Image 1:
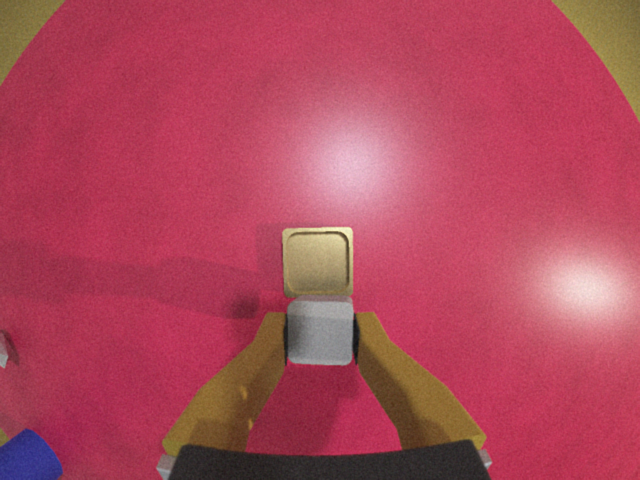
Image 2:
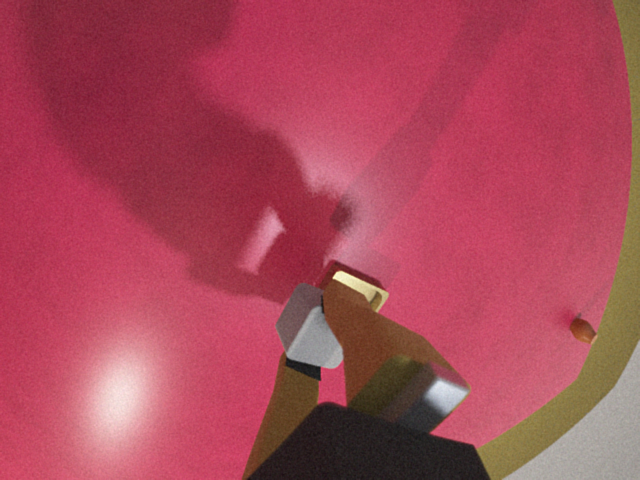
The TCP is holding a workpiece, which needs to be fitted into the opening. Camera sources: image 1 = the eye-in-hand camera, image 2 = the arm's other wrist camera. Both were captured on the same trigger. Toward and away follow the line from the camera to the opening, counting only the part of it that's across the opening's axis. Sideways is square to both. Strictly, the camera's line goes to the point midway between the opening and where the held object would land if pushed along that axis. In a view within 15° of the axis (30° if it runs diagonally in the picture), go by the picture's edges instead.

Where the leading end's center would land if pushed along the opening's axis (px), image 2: (304, 295)
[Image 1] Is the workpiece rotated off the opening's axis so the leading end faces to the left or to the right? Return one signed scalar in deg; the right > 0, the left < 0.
7
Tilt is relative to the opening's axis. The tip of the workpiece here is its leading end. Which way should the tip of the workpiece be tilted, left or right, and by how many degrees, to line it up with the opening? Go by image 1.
Left, 7 degrees
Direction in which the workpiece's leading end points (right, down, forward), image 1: [0.12, 0.04, 0.99]
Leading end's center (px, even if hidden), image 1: (324, 323)
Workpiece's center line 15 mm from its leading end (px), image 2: (319, 329)
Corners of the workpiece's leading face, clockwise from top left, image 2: (299, 281), (345, 299), (319, 342), (273, 328)
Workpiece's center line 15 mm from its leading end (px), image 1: (321, 329)
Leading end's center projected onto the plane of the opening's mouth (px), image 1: (322, 313)
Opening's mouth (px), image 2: (348, 308)
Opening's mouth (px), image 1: (318, 262)
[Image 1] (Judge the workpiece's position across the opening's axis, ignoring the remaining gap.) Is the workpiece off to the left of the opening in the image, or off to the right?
It's off to the right.
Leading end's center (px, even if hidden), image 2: (309, 314)
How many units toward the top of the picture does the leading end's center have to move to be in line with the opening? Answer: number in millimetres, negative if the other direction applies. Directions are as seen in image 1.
30
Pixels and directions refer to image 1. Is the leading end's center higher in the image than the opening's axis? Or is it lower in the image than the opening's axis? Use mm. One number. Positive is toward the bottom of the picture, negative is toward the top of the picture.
30
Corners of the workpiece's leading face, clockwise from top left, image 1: (297, 295), (351, 296), (350, 349), (297, 347)
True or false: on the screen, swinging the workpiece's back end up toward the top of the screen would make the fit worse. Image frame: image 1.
True
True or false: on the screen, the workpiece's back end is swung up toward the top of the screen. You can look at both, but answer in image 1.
True
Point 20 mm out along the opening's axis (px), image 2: (358, 327)
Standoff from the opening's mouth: 20 mm
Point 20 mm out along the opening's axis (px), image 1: (318, 266)
